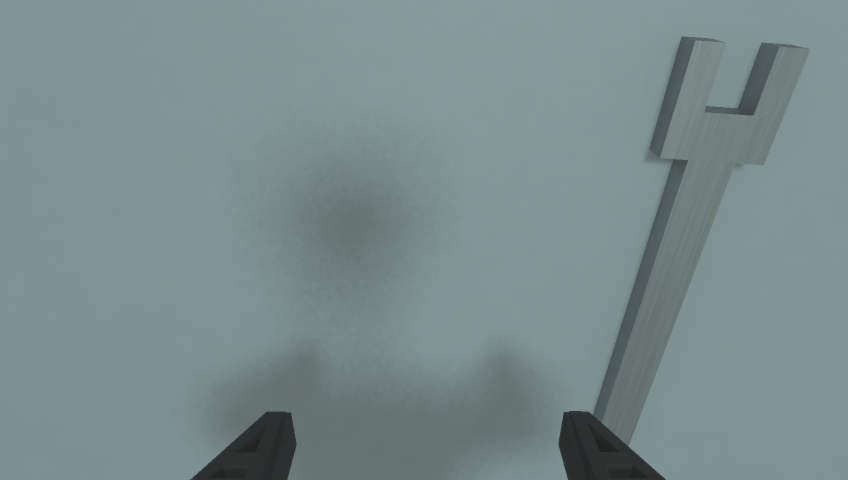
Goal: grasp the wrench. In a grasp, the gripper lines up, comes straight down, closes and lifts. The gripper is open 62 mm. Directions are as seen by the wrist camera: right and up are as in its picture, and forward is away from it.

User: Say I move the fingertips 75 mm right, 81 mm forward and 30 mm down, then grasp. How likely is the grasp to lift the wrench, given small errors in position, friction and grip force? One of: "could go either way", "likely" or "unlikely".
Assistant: could go either way

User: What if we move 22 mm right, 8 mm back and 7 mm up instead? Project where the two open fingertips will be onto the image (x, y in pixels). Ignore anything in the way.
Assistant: [385, 409] and [672, 408]
